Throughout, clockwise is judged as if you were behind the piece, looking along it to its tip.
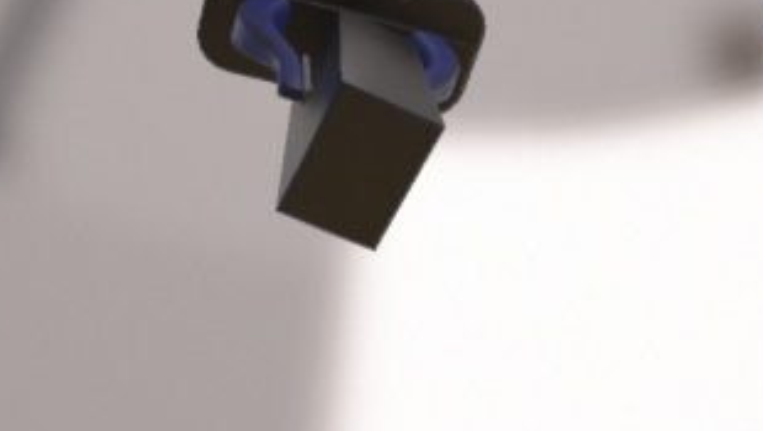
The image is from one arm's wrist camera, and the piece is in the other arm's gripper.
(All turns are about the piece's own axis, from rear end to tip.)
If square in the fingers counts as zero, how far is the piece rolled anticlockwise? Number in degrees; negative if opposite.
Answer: 10

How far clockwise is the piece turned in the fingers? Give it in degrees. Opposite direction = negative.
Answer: -10
